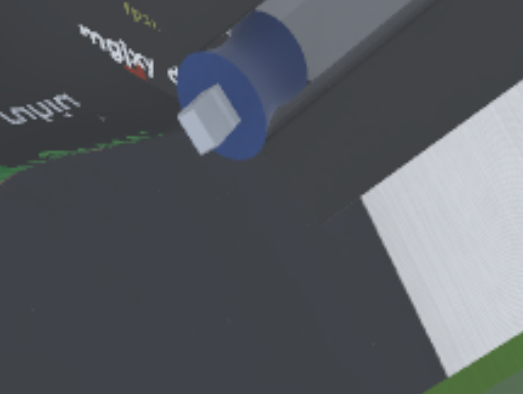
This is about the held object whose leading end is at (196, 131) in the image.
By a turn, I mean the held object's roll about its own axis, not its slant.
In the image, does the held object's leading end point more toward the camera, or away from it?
Toward

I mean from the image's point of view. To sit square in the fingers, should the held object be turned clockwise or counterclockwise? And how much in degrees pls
8 deg counterclockwise

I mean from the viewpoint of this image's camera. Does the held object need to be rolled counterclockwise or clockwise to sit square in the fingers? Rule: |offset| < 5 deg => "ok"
Counterclockwise
